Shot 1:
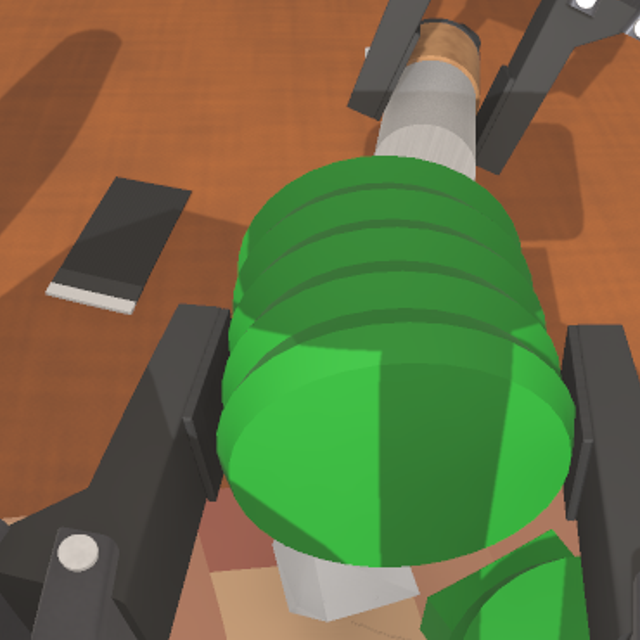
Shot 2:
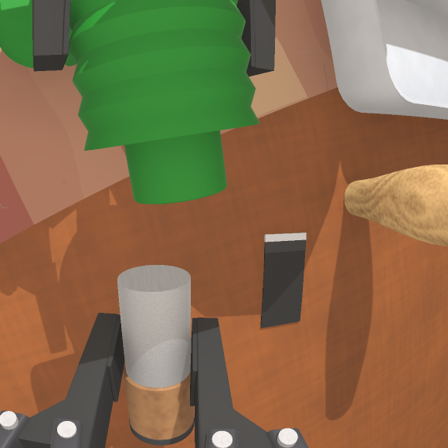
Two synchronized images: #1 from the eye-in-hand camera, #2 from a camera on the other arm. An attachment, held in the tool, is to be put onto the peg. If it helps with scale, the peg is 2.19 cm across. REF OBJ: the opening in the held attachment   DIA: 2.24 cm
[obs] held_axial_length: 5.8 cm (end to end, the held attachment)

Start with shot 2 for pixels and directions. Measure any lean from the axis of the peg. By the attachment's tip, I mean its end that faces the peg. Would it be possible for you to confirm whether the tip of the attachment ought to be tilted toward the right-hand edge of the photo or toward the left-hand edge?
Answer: It ought to be tilted toward the left-hand edge.
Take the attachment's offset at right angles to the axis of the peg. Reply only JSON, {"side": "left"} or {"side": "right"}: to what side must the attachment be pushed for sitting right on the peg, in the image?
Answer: {"side": "left"}
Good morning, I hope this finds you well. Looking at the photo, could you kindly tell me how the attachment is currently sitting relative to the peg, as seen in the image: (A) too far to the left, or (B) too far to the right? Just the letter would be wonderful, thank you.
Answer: B
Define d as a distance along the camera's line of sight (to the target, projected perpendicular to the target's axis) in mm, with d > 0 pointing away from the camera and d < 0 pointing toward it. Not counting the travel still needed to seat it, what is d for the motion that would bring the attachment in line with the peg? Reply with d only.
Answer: 0.9
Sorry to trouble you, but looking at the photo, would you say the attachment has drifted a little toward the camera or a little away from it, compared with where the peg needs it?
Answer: toward
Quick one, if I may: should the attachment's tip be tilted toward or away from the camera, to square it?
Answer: Toward
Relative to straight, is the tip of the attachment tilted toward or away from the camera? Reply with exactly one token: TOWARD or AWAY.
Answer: AWAY
